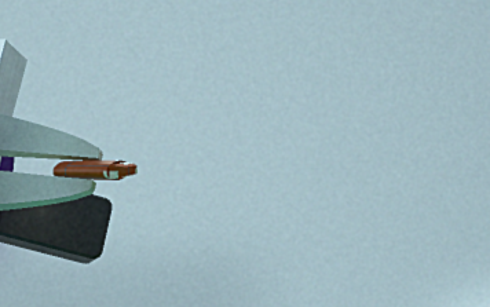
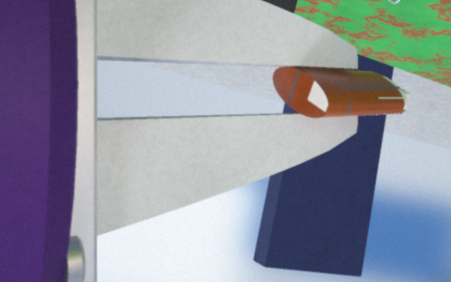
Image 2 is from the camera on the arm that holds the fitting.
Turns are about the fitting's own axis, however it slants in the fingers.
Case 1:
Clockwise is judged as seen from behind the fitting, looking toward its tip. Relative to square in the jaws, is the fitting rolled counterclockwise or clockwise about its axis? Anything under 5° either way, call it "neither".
clockwise
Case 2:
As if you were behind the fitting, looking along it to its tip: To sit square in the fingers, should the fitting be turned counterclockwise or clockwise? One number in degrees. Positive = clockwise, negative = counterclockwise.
-27
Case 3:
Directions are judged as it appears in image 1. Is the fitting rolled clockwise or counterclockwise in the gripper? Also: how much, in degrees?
27° counterclockwise
